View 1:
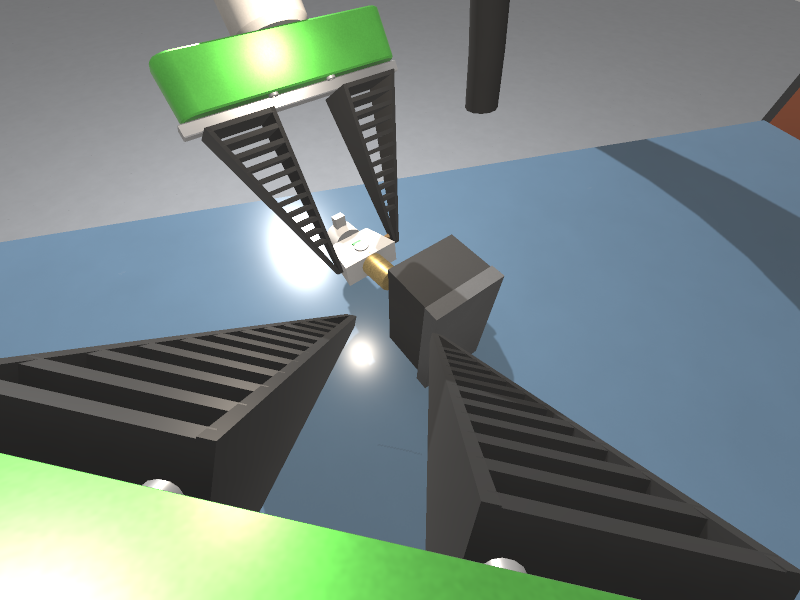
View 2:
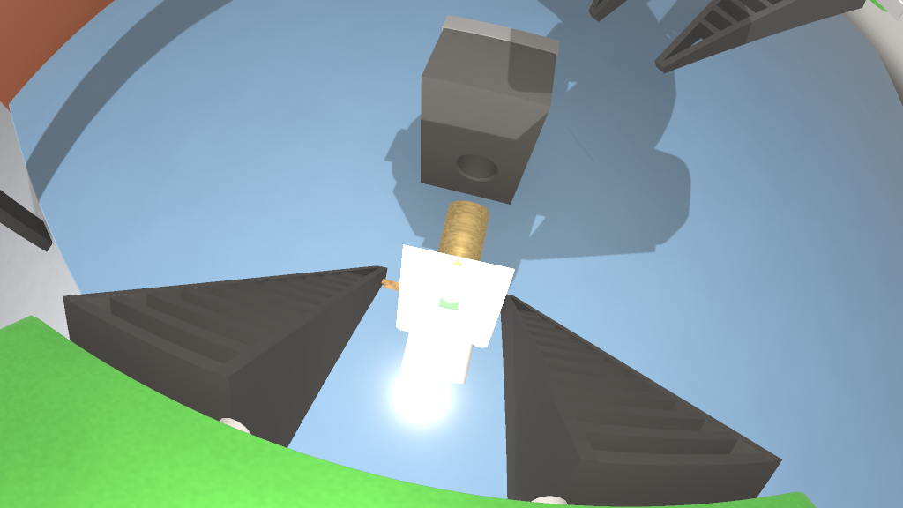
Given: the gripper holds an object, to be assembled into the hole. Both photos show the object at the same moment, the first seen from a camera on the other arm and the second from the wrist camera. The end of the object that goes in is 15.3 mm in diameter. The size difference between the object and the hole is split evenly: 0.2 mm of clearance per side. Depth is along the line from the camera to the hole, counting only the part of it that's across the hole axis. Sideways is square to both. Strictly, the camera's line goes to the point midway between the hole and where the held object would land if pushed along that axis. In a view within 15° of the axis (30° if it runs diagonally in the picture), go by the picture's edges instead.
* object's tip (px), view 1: (391, 280)
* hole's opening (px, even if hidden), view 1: (413, 303)
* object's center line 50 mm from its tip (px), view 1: (347, 241)
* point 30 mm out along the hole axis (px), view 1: (384, 272)
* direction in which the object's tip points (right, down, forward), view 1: [0.62, 0.56, -0.55]
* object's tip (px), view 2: (469, 209)
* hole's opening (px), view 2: (476, 168)
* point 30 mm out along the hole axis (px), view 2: (459, 235)
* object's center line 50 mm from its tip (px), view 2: (439, 347)
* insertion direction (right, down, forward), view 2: [0.23, -0.90, 0.38]
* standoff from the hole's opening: 20.3 mm
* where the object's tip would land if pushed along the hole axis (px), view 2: (480, 165)
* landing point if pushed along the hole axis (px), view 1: (412, 301)

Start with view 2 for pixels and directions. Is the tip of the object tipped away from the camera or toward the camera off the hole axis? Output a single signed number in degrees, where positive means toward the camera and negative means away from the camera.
6.5

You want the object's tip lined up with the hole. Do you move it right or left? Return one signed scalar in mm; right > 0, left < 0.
-1.1

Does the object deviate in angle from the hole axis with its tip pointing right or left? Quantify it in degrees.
left, 1.7°

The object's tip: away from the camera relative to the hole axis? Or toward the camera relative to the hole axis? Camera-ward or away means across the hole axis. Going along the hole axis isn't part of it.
toward

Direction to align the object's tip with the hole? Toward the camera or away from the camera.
away

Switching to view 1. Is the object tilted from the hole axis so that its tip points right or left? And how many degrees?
right, 4.3°
